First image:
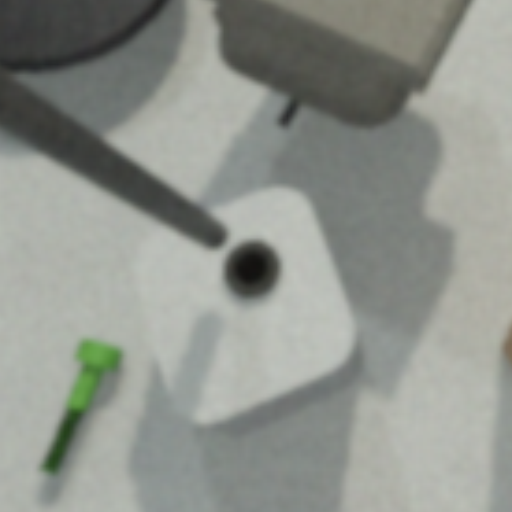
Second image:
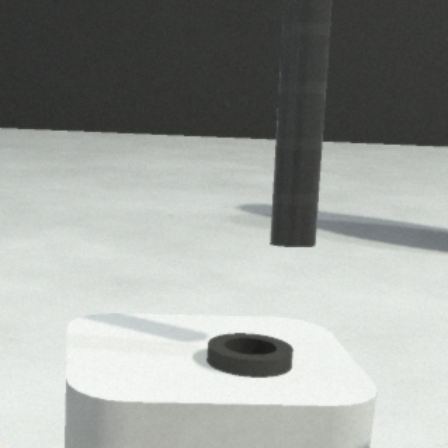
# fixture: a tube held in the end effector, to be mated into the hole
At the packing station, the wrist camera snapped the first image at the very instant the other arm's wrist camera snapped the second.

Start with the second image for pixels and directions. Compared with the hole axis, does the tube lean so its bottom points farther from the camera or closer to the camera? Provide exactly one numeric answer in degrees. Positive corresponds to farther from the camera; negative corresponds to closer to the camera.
-6
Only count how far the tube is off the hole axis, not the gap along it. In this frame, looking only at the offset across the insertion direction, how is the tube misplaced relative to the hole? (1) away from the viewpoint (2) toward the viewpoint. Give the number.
1
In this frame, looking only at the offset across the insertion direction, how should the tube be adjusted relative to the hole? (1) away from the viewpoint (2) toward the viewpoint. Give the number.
2
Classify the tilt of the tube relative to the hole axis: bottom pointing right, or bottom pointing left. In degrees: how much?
2 degrees right
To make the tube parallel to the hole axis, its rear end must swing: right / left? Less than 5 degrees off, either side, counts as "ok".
ok
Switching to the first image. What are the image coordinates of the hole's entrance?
[251, 267]
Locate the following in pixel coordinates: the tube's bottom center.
[213, 235]
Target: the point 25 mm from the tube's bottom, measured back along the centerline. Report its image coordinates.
[170, 208]
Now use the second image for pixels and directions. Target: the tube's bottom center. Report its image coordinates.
[292, 244]
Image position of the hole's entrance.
[250, 346]
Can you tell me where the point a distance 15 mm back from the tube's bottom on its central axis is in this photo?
[300, 126]
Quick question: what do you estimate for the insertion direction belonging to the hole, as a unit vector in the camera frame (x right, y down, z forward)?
[-0.02, 0.95, 0.32]
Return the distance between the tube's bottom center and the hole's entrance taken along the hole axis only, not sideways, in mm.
13
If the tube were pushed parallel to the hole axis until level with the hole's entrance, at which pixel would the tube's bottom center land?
[283, 338]
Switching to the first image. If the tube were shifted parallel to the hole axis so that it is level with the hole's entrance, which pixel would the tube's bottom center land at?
[224, 250]
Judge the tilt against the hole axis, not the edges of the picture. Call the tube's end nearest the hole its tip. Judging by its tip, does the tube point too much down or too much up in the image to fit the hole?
up
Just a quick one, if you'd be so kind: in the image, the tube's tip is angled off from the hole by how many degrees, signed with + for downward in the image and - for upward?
-3°
